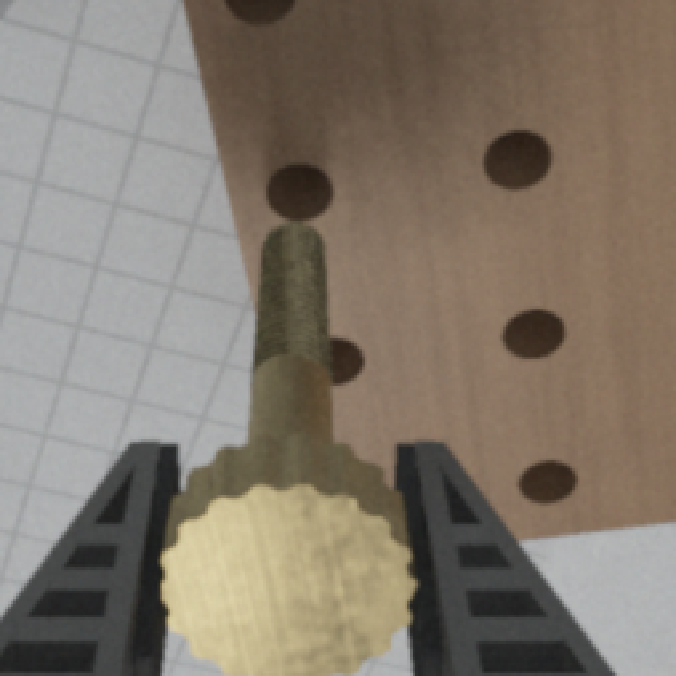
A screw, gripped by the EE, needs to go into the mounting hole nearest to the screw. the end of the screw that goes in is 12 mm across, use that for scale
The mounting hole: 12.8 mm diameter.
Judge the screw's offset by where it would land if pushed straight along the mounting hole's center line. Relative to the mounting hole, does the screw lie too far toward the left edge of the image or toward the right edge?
It lies too far toward the left edge.
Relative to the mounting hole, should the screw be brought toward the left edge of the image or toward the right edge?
It should be brought toward the right edge.
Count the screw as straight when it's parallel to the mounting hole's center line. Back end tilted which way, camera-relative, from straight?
Toward the camera.
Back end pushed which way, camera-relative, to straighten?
Away from the camera.
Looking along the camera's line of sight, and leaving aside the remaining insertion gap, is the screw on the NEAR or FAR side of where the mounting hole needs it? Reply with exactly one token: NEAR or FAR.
FAR
